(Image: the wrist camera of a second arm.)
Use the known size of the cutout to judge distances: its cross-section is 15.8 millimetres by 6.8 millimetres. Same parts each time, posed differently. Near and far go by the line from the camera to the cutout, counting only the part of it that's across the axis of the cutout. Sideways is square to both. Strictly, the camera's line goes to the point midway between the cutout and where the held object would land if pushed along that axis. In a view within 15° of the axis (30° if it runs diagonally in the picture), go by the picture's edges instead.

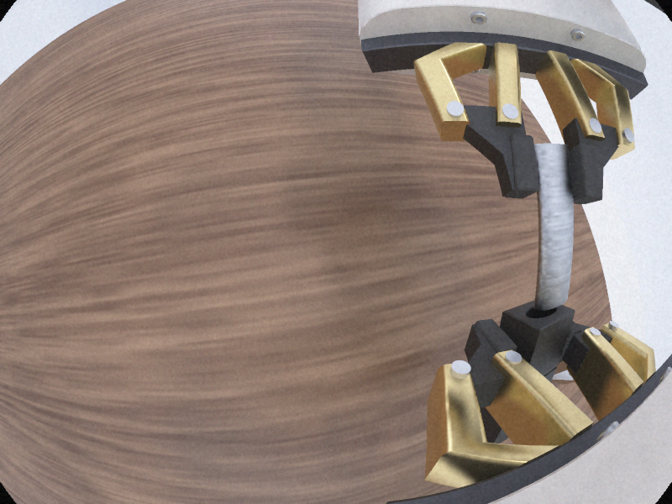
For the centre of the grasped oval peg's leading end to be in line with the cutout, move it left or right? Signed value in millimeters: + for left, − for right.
3
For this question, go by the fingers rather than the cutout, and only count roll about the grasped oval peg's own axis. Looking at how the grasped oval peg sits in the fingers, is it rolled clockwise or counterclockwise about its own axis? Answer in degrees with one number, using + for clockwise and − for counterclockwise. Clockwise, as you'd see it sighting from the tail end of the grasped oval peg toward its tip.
-21.5
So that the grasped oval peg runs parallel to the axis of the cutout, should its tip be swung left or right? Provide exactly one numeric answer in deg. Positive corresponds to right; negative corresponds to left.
-4.1
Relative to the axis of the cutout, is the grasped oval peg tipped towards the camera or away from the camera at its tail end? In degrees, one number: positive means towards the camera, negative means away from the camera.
7.8
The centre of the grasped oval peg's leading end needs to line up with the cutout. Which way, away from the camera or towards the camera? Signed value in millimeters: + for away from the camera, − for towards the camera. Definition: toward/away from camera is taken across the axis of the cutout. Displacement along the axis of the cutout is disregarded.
-5

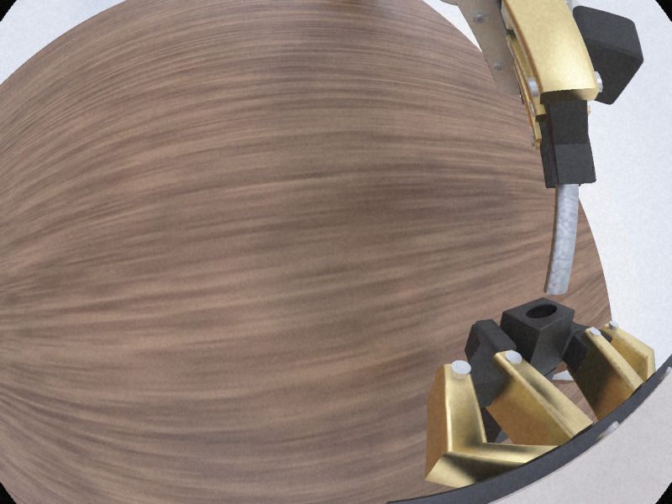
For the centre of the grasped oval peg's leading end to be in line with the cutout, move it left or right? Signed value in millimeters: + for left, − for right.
3
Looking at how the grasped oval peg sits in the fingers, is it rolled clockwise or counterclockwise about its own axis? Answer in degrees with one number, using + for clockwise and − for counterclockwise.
28.9
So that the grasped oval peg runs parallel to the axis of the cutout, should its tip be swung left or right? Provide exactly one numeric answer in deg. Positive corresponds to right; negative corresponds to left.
1.7
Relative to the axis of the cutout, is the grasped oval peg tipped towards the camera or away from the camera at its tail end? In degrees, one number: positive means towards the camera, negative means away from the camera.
-5.4
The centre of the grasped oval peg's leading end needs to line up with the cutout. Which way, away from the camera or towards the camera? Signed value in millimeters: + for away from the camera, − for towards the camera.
-5

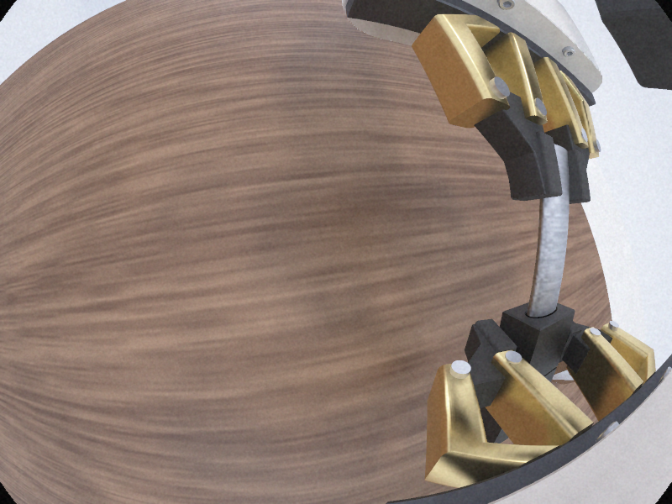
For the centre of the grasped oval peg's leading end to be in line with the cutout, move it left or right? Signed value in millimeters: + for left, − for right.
0
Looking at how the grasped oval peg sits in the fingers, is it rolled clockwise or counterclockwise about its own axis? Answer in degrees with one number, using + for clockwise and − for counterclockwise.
0.0
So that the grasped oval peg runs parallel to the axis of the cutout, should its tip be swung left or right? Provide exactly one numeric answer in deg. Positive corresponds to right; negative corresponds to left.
0.0
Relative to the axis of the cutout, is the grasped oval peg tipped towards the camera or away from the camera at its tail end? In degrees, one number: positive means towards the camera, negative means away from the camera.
0.0
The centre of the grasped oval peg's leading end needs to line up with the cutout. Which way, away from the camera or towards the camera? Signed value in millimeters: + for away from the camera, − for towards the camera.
0

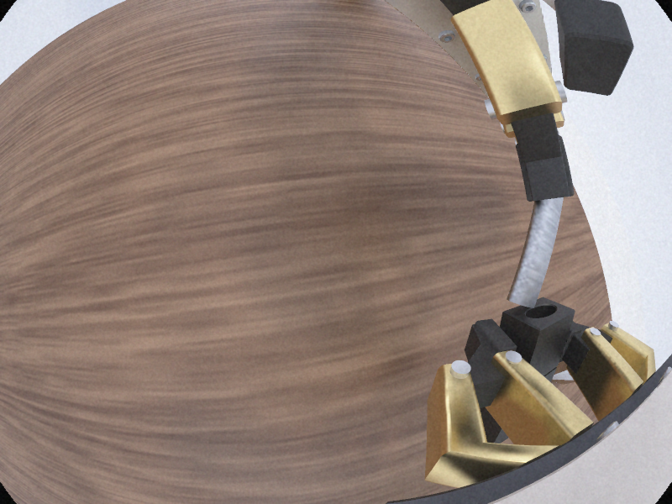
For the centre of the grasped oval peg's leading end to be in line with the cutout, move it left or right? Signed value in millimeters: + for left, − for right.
-7
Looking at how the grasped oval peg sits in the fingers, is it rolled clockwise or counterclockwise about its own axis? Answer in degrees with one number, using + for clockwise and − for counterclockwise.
27.0
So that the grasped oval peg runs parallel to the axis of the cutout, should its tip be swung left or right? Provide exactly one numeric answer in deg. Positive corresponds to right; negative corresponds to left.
10.1
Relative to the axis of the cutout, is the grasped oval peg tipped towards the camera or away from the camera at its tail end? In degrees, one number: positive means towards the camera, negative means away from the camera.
-15.9

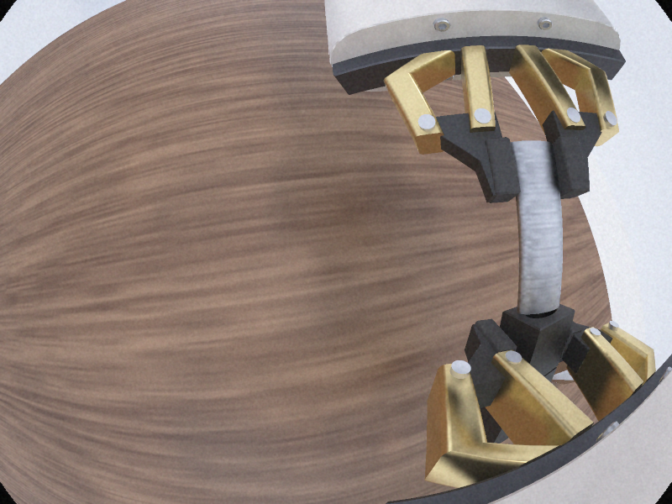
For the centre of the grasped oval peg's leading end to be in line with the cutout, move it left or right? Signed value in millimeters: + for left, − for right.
-1
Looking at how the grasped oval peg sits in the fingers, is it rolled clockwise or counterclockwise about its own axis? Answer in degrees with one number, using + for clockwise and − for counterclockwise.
-9.3
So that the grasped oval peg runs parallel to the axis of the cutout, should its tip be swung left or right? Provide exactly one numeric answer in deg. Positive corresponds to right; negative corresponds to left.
-6.7
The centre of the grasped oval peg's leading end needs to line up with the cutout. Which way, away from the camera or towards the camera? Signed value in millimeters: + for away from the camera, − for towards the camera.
2

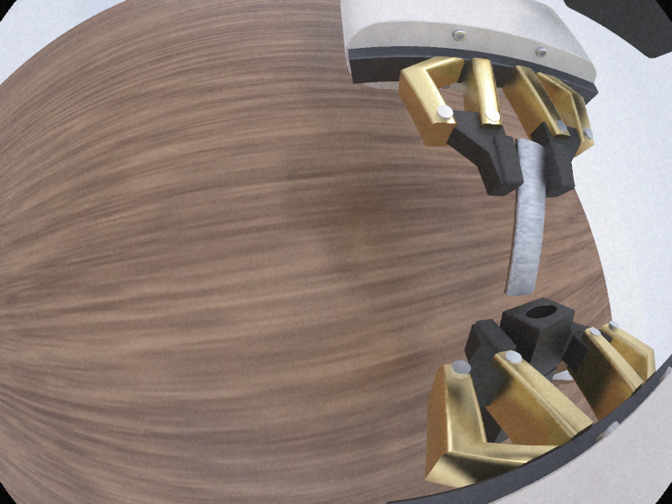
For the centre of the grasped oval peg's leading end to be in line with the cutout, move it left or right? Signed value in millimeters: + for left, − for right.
-9
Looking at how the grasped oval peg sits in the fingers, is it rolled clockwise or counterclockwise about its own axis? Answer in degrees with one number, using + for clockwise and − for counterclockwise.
-20.1
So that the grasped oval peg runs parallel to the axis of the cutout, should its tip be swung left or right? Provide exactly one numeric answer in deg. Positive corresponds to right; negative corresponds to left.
2.0
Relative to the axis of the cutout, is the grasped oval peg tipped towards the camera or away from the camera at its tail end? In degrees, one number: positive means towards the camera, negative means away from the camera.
-3.0
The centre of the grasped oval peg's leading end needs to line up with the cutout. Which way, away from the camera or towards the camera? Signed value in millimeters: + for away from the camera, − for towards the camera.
-5

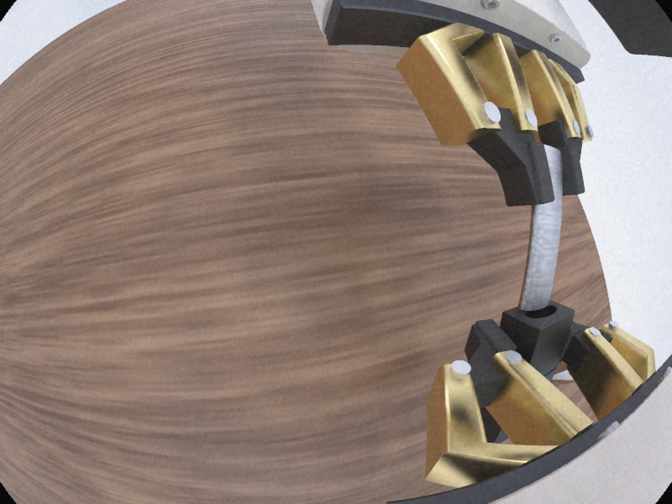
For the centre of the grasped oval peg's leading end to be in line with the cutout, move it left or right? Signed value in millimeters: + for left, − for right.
-3
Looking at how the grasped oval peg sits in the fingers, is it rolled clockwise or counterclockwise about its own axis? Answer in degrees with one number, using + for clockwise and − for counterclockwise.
2.1
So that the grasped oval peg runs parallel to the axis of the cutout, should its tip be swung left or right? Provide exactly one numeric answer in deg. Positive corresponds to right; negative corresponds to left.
1.4
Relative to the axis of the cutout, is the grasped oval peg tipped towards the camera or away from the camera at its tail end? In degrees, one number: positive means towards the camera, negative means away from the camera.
-1.6
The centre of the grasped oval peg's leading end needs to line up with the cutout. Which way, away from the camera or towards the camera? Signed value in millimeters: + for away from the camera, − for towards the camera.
-2

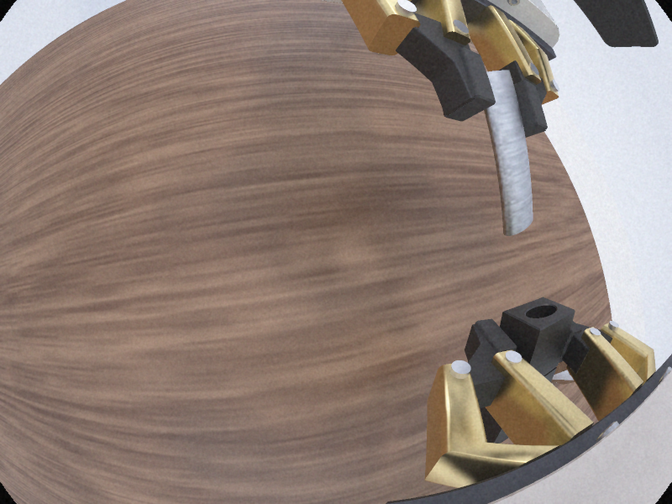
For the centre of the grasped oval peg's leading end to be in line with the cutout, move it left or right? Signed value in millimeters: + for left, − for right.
-12
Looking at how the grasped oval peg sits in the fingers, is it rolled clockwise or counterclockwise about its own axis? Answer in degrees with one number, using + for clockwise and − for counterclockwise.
-2.1
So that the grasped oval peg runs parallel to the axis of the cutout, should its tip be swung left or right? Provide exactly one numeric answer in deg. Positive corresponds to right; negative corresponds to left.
-3.1
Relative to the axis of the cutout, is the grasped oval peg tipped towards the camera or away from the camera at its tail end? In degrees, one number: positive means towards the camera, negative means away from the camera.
25.1
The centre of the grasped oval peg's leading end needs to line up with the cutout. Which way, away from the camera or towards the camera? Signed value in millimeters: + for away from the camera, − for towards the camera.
-8
